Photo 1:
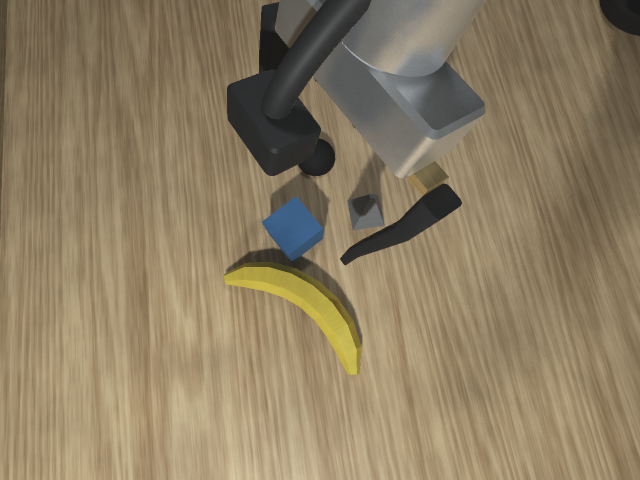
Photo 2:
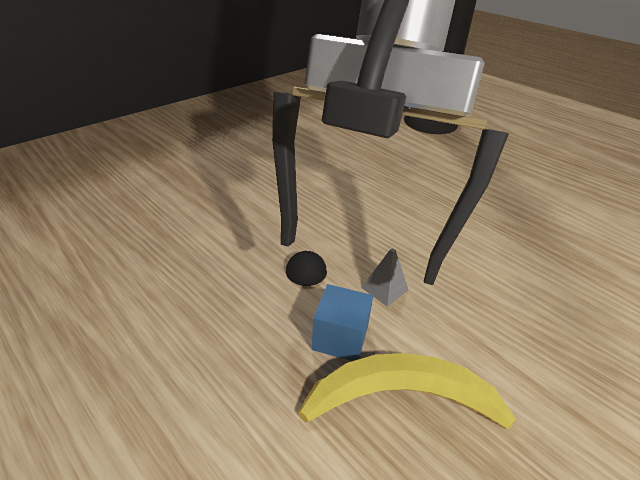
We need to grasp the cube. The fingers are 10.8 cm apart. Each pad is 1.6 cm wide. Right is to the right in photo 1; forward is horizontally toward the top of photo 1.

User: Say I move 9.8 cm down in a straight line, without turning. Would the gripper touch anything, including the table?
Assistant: Yes
